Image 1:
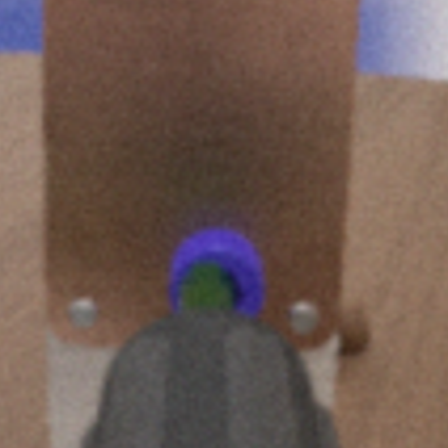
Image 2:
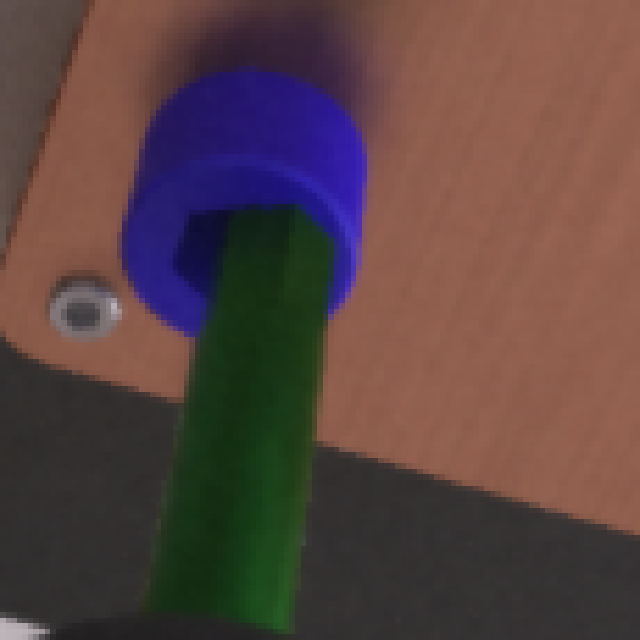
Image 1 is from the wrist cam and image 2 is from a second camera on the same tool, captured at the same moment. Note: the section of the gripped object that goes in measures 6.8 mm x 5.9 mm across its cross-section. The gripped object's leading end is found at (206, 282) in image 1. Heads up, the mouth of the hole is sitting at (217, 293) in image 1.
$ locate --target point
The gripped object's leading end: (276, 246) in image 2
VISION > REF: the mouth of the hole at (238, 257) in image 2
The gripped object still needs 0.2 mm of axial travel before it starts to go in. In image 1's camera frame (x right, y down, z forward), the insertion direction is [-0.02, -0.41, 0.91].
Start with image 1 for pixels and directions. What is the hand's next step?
Shift the gripped object 1.5 mm right and 1.8 mm away from the camera. Then slide it straight in.
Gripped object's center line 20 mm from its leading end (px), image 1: (206, 334)
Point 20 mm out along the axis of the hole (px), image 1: (219, 346)
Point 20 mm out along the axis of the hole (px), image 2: (197, 496)
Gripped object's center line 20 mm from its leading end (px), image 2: (237, 484)
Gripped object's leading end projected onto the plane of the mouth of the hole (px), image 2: (277, 244)
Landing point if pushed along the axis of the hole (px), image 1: (206, 281)
